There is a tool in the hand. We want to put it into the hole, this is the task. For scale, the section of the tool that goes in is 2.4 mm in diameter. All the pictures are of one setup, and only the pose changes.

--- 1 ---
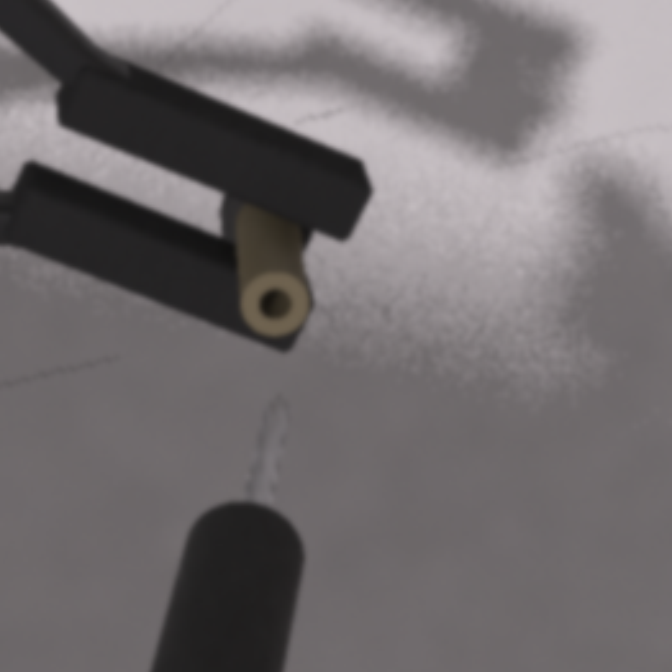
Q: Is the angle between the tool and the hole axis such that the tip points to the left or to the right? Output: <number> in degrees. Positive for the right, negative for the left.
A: 8
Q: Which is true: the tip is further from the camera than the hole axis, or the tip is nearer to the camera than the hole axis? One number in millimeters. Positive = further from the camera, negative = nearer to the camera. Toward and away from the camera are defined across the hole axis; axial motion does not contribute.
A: 4
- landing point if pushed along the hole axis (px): [276, 345]

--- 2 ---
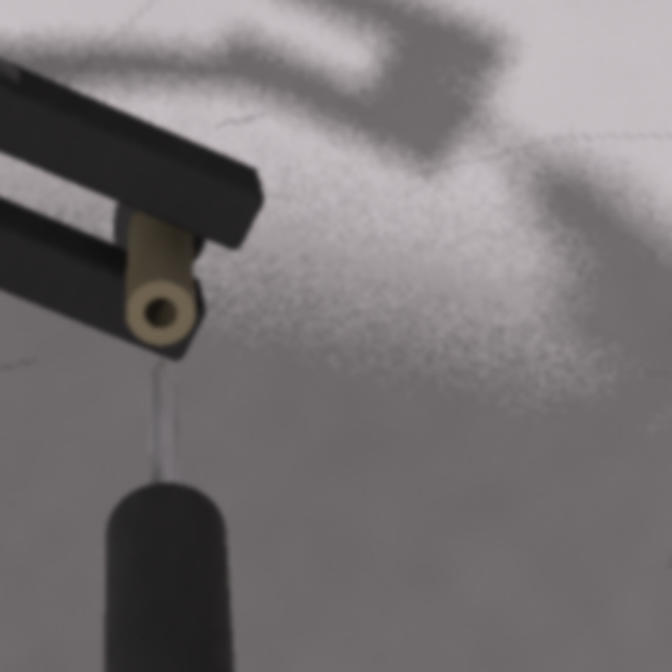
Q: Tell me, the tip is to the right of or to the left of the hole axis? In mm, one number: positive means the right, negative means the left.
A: 0
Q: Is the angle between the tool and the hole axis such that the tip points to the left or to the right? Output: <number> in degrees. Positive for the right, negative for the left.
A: -1
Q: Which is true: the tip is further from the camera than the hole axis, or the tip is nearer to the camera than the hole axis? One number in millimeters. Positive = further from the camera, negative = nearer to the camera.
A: 1
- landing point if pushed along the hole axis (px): [161, 324]

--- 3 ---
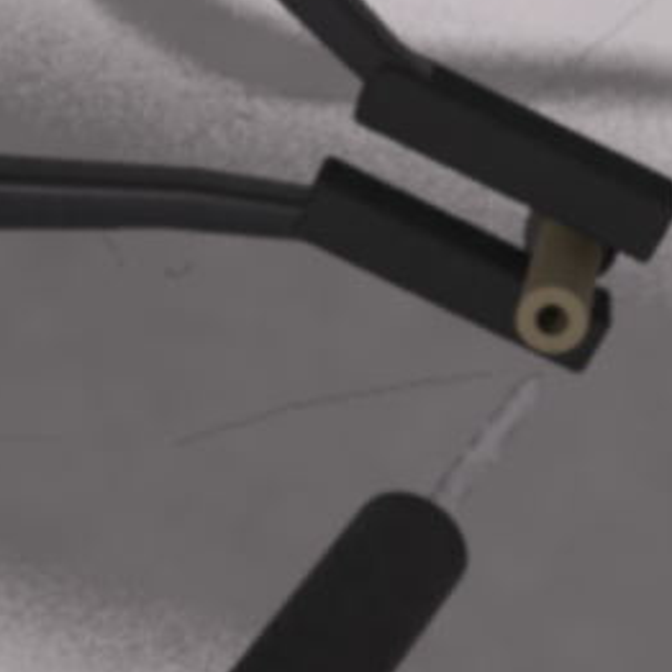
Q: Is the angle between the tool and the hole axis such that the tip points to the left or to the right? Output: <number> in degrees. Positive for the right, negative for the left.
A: 13
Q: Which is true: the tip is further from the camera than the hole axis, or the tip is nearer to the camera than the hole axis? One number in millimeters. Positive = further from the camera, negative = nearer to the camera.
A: 2
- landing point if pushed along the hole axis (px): [549, 336]

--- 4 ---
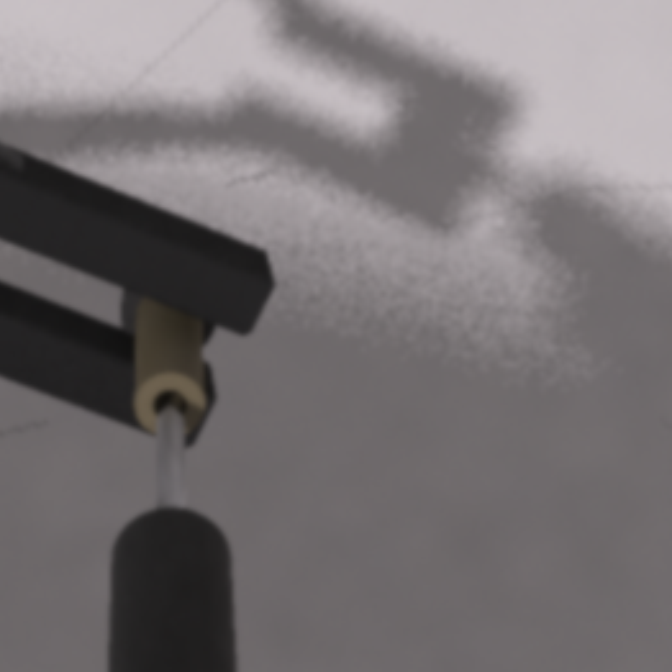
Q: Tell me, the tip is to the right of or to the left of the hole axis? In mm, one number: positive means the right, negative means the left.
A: 0
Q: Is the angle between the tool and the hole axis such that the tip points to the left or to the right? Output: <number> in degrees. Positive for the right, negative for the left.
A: 0
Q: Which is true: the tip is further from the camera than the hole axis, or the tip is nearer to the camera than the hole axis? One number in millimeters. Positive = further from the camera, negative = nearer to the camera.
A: 0
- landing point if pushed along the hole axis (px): [169, 405]

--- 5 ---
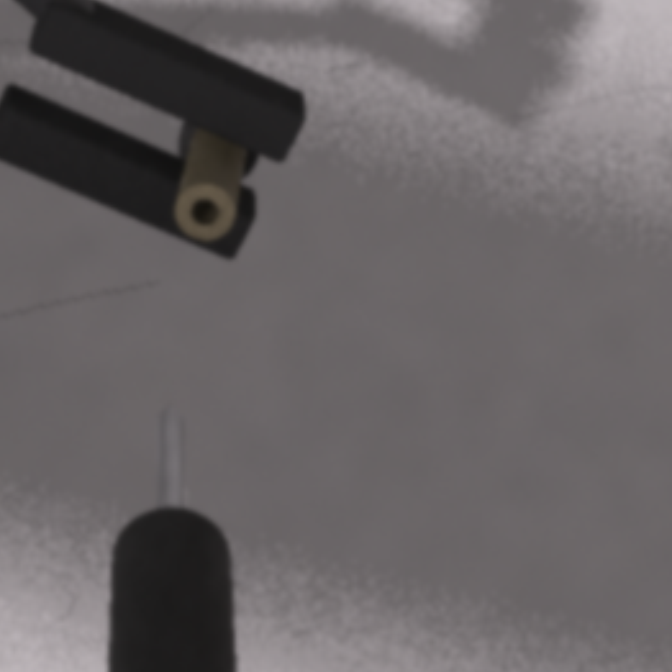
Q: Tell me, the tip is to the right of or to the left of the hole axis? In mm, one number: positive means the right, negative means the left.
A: 1
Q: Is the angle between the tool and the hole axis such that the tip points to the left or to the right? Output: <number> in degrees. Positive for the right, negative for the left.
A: -5
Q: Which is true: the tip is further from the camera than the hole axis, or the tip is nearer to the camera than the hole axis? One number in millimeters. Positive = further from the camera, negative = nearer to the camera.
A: -1
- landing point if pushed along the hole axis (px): [212, 205]

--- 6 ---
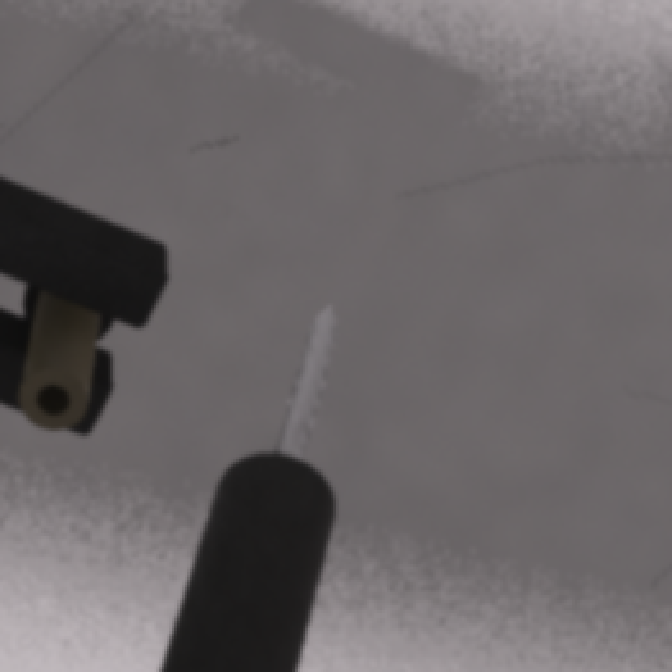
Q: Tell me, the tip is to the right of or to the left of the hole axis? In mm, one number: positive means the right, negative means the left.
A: 24
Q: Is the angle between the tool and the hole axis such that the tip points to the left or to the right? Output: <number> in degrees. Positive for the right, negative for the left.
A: 8
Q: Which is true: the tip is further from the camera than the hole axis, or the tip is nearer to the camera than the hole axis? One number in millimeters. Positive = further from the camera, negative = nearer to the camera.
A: -14
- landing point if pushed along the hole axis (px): [329, 279]

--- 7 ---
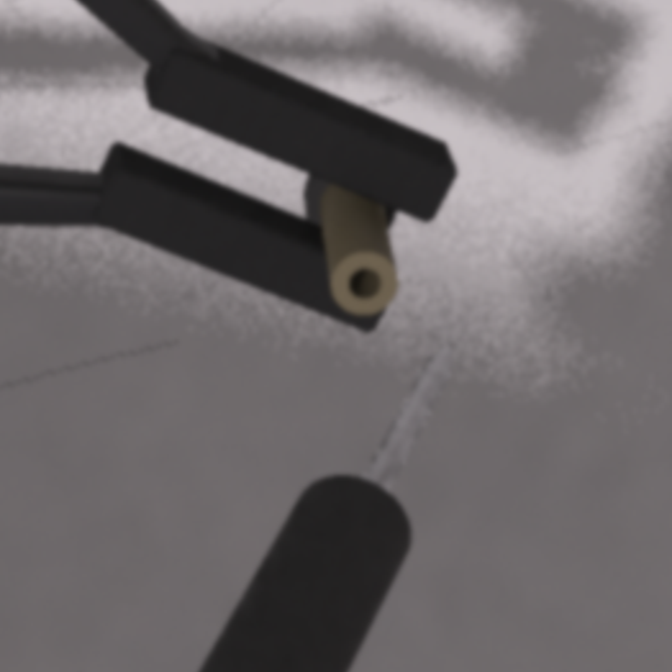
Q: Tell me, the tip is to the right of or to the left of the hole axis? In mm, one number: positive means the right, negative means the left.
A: 6
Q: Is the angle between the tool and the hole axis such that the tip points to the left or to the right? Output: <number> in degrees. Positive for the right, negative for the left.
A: 21
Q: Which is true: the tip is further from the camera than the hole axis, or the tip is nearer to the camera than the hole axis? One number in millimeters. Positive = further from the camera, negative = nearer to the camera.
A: 0
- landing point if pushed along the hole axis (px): [431, 266]

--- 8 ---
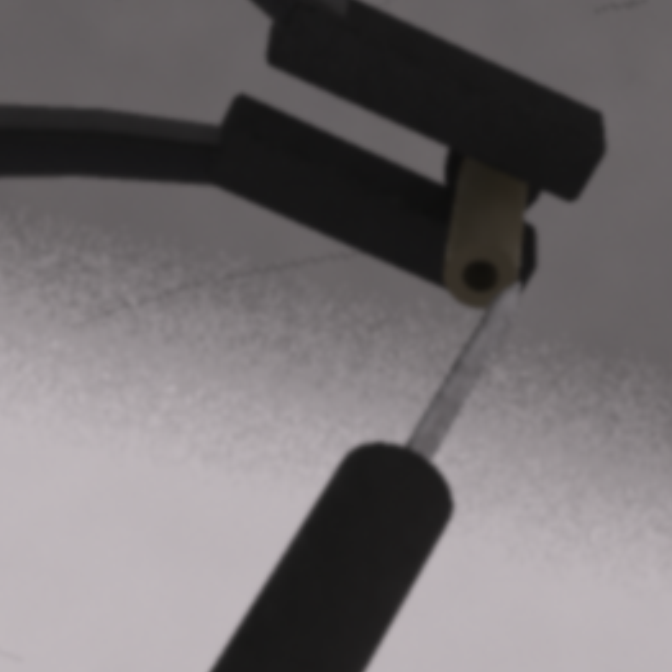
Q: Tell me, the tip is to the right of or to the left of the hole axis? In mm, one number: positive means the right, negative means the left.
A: 3
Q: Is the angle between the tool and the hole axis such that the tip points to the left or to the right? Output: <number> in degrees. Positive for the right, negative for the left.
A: 15
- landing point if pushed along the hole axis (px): [519, 279]
